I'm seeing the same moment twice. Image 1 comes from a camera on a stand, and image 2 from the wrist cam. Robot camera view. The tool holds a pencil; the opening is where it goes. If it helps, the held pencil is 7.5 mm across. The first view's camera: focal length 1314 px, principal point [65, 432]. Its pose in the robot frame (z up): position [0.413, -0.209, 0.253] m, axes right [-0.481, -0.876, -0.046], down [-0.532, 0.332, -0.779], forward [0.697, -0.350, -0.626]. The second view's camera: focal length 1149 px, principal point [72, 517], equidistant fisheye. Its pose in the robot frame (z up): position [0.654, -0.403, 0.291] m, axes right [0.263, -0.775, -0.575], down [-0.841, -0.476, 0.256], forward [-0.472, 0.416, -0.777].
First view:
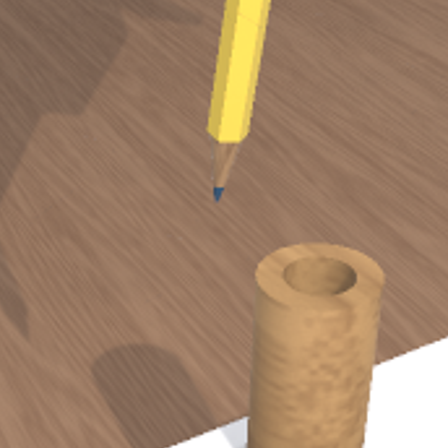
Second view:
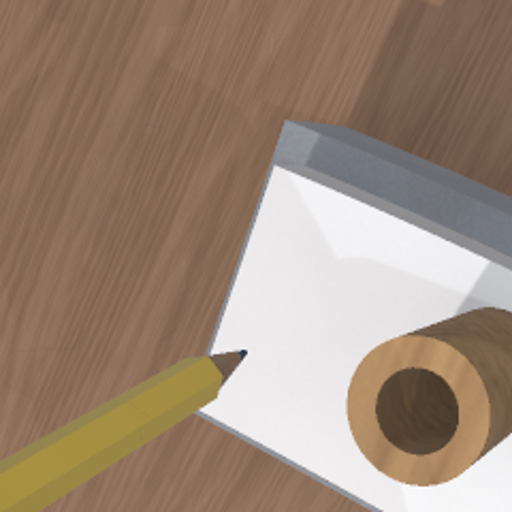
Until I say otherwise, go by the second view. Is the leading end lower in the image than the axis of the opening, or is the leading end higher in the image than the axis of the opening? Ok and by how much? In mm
Higher, 20 mm
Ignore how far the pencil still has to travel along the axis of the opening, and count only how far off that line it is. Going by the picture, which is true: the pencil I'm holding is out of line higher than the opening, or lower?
higher
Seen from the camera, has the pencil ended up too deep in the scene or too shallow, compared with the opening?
Too deep
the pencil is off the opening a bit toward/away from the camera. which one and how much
away, 14 mm
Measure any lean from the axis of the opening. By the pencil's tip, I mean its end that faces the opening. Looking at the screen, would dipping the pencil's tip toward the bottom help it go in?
Yes
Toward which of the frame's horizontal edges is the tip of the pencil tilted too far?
Toward the top edge
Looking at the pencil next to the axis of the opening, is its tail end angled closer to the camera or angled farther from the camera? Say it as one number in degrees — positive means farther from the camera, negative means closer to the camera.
3
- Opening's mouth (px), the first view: [319, 275]
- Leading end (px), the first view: [216, 201]
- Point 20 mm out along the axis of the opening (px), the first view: [327, 189]
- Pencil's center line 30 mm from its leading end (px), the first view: [239, 56]
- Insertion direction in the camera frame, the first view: [0.05, 0.78, 0.63]
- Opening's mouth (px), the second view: [416, 411]
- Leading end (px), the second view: [245, 352]
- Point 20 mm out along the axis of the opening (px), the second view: [376, 434]
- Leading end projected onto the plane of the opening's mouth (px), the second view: [304, 334]
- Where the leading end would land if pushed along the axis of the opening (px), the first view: [213, 303]
